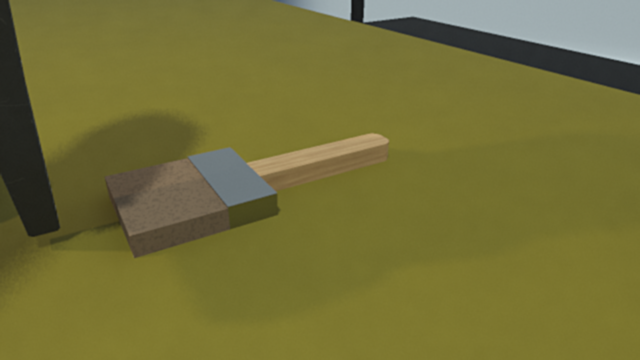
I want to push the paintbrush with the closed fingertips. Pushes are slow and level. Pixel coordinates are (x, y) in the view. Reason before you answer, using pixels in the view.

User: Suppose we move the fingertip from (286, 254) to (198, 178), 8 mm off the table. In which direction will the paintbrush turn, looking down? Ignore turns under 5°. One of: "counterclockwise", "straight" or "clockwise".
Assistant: Center of mass: (237, 182)
Looking along the push, its line passes 16 mm left of the center of mass.
Pushing on the left turns it clockwise.
Answer: clockwise
